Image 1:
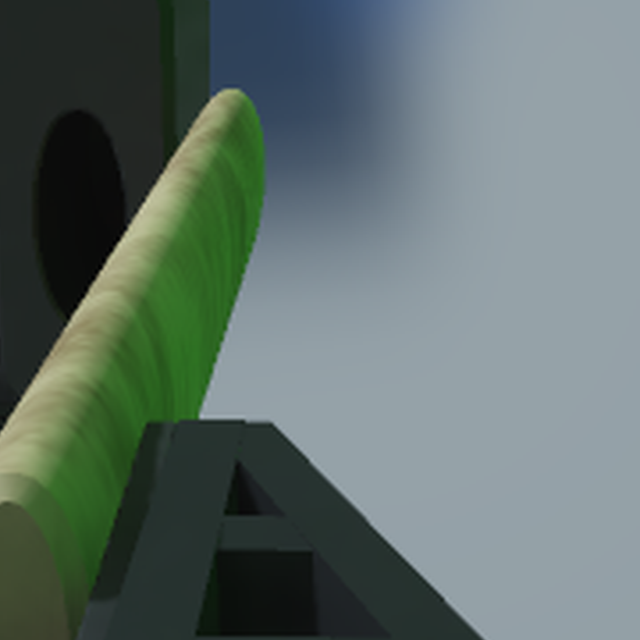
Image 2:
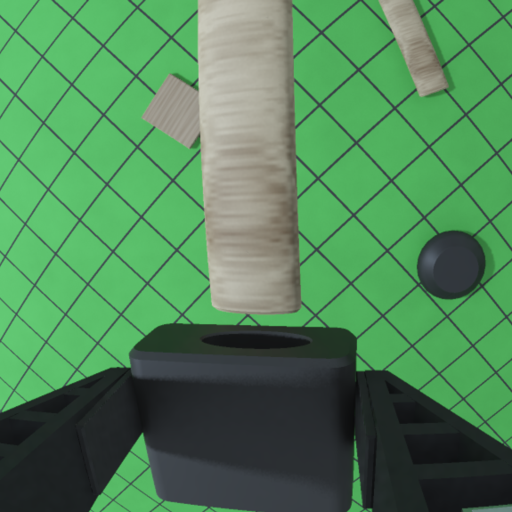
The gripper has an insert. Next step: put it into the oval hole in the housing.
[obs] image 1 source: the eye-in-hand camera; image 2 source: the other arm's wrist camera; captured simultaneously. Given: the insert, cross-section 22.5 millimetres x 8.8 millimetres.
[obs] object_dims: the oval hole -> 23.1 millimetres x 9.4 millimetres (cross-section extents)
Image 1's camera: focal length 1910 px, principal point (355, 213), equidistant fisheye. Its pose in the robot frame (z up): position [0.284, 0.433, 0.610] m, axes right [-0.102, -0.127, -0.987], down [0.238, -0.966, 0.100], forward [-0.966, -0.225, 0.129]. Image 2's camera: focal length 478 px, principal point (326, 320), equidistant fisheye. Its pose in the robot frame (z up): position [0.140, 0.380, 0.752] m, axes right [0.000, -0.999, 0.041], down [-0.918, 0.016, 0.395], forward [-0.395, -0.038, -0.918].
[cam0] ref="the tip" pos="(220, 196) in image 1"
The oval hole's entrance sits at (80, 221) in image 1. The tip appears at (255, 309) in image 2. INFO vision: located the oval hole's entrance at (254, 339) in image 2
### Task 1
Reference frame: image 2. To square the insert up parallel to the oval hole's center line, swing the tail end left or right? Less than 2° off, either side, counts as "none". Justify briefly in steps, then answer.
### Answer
Tip at (255, 309)
50 mm back along its center line: (245, 92)
If it were straight, that would be at (249, 92)
The difference has a component of 4.6 px left
At about 4.55 px/mm, that's 4.6 / 4.55 = 1.0 mm
Its tail end leans asin(1.0 / 50) = 1° that way, so its tip points right
=> none

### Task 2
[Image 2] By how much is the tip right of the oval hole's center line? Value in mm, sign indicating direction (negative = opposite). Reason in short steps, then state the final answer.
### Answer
Tip at (255, 309), oval hole at (254, 339)
Gap along the axis ≈ 1.8 mm
Pushed straight in, it lands at (256, 316)
Its miss has a component of 2.5 px right
Scale that way ≈ 4.51 px/mm
Offset = 2.5 / 4.51 = 0.6 mm
=> 0.6

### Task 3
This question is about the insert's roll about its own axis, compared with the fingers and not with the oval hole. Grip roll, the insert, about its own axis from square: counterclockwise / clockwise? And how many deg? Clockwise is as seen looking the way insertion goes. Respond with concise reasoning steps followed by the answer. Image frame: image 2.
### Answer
Across its tip, its midline runs from (217, 308) to (296, 311)
Square in the fingers, that would run from (215, 309) to (297, 309)
So it's rolled about 9° clockwise
=> Clockwise, 9°

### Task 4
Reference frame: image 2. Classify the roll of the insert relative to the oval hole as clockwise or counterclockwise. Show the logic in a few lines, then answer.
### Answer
Across its tip, its midline runs from (217, 308) to (296, 311)
Matched to the oval hole, that would run from (215, 309) to (297, 309)
So it's rolled about 9° clockwise
=> Clockwise

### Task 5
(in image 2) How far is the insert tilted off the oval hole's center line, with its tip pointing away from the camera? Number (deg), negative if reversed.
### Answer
0

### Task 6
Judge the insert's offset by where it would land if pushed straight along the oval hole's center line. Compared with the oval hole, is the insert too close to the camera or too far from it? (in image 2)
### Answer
Too far

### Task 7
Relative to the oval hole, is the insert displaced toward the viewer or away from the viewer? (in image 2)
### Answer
Away from the viewer

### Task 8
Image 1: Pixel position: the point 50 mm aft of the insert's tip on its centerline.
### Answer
(161, 328)

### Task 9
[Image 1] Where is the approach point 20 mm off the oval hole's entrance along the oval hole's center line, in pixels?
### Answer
(46, 271)

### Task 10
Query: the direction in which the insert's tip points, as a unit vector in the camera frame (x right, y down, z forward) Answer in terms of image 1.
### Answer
[0.02, -0.21, 0.98]

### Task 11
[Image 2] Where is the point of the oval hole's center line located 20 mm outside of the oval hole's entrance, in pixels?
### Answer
(250, 243)

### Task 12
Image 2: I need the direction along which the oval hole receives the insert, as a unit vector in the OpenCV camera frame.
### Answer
[0.00, 0.95, 0.32]

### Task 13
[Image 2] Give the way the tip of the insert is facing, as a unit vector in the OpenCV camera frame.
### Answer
[0.02, 0.95, 0.32]

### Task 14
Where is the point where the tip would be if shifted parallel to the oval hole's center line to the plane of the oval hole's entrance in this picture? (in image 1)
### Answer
(222, 192)

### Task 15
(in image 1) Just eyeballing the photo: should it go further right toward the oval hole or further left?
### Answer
It should go further left.

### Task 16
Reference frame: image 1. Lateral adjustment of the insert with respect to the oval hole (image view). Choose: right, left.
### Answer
Left
